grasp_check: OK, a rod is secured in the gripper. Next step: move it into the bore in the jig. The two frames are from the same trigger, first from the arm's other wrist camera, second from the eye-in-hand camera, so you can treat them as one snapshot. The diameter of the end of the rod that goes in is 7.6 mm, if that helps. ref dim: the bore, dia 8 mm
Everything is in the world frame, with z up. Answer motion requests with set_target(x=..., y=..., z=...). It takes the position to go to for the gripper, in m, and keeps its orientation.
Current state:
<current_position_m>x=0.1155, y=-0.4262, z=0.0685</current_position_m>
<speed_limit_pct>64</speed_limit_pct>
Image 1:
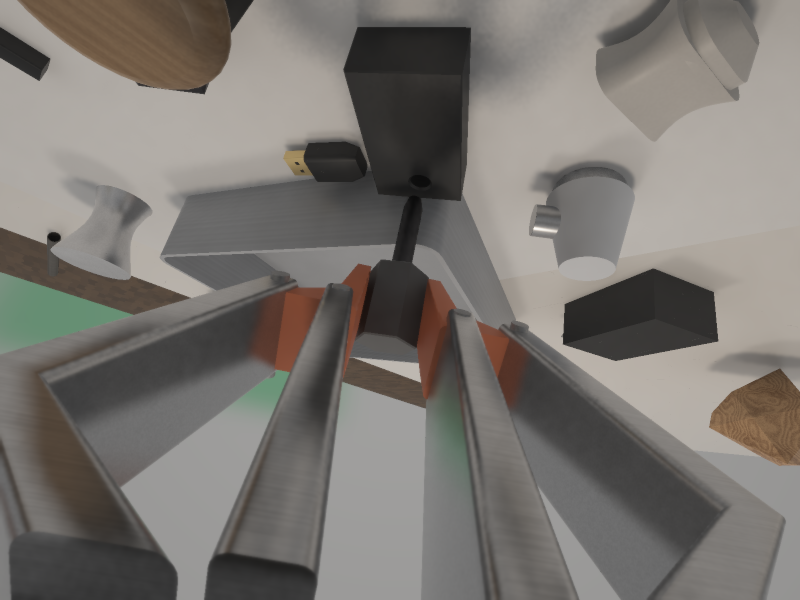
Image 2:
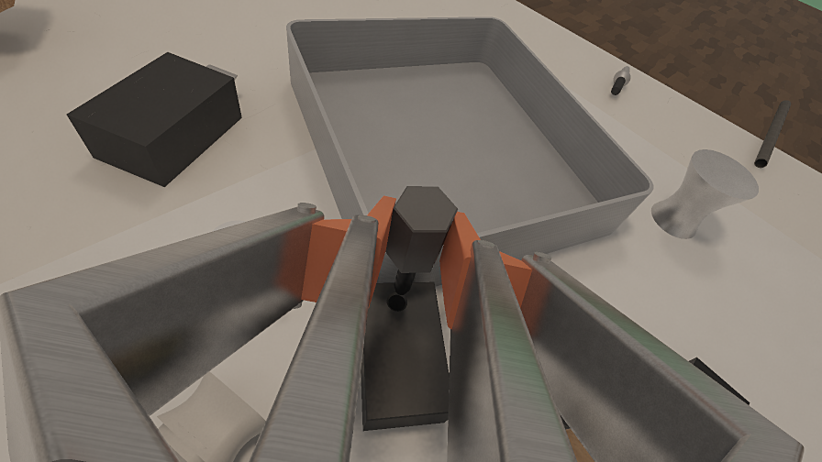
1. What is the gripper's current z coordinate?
0.0685 m

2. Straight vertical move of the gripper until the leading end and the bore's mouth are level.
set_target(x=0.1155, y=-0.4262, z=0.0622)

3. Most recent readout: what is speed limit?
64%
